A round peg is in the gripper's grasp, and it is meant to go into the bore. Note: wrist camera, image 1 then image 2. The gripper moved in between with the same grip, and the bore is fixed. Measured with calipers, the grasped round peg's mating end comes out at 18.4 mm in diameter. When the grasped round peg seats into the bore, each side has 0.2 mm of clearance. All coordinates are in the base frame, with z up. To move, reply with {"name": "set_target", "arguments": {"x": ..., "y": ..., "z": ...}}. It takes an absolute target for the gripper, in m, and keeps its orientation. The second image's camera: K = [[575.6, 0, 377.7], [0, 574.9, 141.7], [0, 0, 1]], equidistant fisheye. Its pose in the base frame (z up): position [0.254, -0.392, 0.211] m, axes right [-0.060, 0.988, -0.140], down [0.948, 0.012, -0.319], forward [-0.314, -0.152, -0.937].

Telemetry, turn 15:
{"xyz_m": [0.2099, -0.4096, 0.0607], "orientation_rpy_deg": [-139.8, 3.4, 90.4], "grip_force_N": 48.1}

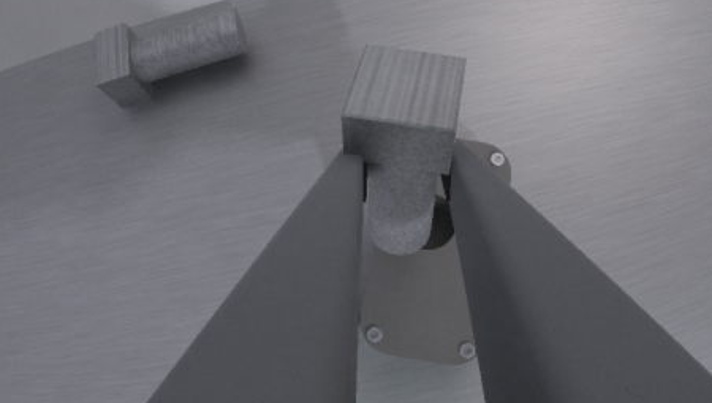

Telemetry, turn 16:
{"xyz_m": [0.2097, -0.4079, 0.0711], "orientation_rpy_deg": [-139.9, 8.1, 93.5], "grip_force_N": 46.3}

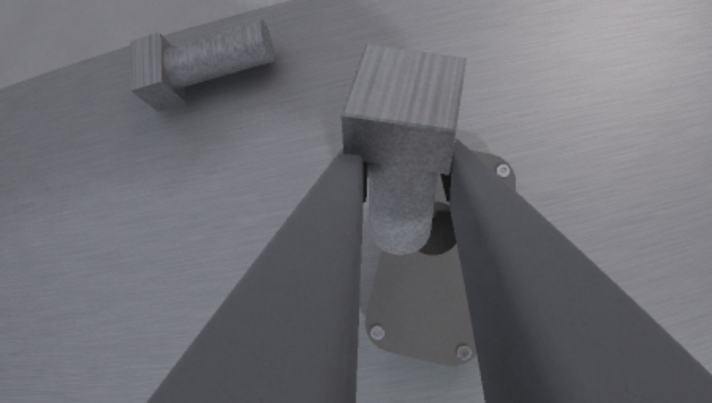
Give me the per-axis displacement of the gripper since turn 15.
[-0.0002, 0.0017, 0.0104]
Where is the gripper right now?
[0.2097, -0.4079, 0.0711]
